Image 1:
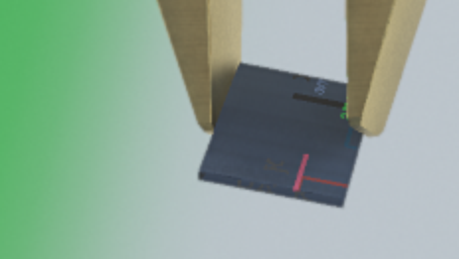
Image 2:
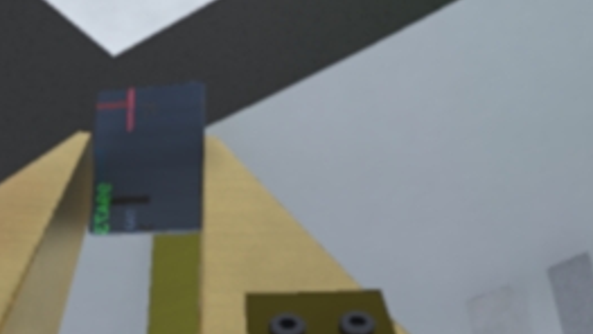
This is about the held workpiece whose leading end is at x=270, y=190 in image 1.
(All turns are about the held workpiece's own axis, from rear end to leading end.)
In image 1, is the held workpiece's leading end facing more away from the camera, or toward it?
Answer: Toward

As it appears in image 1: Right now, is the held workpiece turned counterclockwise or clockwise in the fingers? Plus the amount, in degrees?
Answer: Clockwise, 17°
